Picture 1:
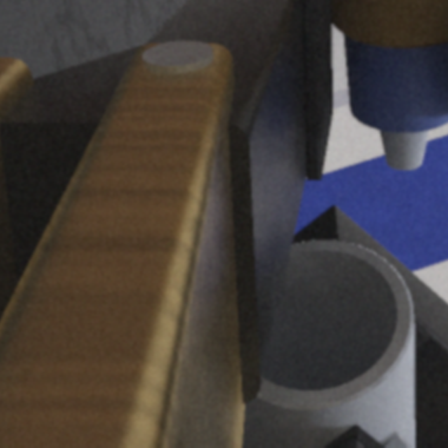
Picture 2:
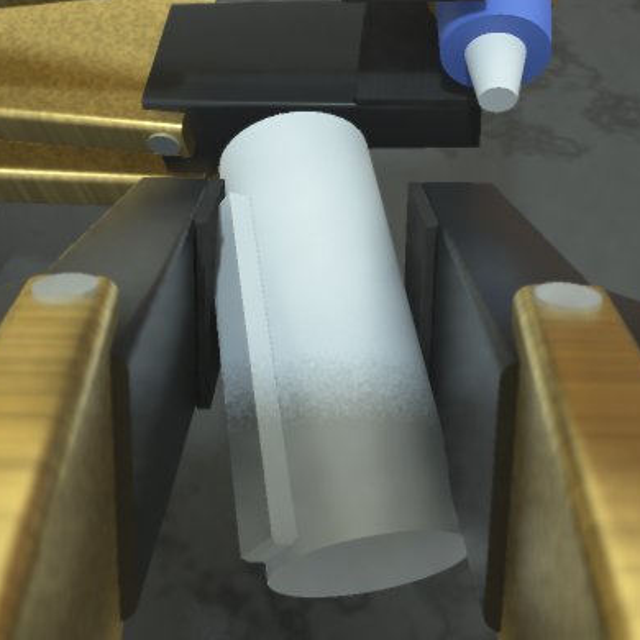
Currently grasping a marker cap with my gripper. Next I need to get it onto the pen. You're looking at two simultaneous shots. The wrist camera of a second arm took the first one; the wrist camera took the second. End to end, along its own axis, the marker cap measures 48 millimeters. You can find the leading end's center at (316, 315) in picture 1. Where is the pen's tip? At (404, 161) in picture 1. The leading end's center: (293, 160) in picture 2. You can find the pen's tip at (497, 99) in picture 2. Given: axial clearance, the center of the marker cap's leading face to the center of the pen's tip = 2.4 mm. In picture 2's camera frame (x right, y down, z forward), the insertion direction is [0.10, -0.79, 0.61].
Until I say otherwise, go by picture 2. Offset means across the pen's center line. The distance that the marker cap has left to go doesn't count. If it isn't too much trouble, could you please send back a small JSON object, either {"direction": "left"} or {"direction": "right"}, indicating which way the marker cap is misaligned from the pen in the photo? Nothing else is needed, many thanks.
{"direction": "left"}
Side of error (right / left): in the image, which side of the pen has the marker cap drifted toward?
Left
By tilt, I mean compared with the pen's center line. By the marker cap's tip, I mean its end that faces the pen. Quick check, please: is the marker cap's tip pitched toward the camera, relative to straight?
No
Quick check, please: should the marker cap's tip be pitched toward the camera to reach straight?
Yes
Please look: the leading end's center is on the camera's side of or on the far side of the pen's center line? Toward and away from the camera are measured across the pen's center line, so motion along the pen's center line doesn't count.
far side
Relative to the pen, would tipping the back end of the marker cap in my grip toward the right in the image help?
No
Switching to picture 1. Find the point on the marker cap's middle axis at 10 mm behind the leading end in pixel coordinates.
(322, 379)
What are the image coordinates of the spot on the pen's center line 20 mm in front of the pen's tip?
(403, 301)
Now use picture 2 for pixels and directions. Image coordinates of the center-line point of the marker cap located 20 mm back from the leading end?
(320, 299)
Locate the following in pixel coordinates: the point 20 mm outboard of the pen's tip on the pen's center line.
(505, 249)
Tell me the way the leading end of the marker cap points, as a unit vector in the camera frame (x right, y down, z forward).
[-0.15, -0.76, 0.64]
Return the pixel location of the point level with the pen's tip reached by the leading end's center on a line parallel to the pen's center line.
(295, 145)
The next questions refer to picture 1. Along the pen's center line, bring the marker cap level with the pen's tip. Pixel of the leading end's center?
(316, 293)
